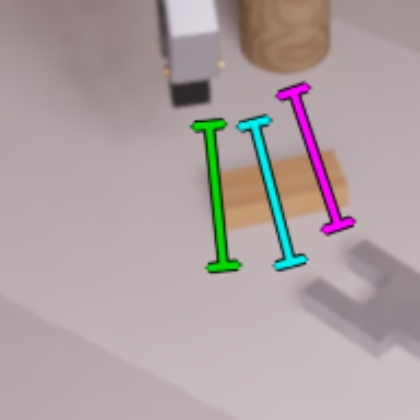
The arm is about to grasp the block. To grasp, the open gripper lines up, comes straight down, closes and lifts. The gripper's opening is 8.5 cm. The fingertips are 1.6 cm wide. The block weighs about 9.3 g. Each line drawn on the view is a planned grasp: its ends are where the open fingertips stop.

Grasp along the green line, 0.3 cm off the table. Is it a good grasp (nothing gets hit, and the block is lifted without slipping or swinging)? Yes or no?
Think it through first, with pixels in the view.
Open fingertips: [209, 125] and [223, 266]
Way in: clear.
The fingers overlap it by 1.0 cm from their tips.
Width at the pads: 2.3 cm
Once gripped, the pads press on it head-on.
Weight: about 9.3 g
Center of mass: [279, 189], 2.5 cm horizontally from the middle of where it's gripped
The pads can hold that.
Answer: Yes
